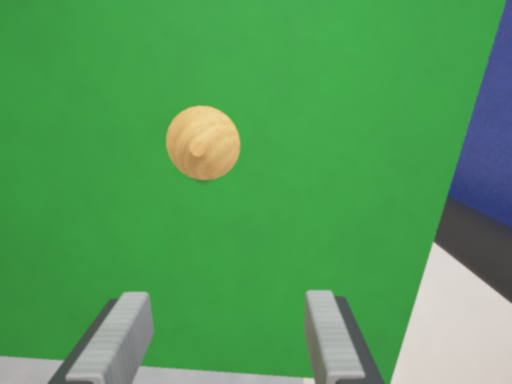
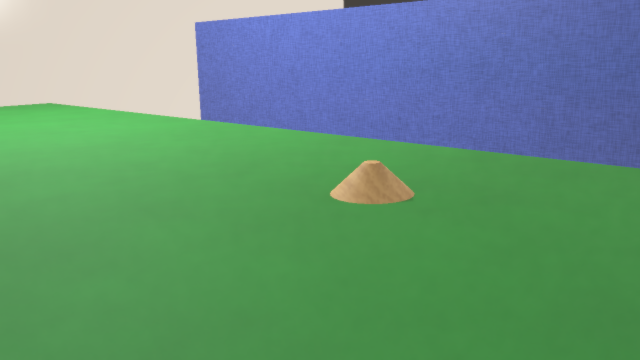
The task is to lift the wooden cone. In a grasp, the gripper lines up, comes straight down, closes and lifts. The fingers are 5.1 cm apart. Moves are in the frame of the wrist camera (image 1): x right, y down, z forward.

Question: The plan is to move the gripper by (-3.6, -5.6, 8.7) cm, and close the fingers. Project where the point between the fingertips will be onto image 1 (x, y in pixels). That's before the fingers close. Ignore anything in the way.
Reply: (184, 167)

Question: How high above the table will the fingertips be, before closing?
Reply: 1.2 cm

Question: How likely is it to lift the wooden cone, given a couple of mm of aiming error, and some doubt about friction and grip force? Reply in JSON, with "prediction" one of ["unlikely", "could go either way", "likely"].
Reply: {"prediction": "unlikely"}

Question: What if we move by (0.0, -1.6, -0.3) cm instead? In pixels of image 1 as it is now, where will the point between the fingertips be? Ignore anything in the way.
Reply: (227, 268)

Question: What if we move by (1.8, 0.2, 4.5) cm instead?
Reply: (273, 278)
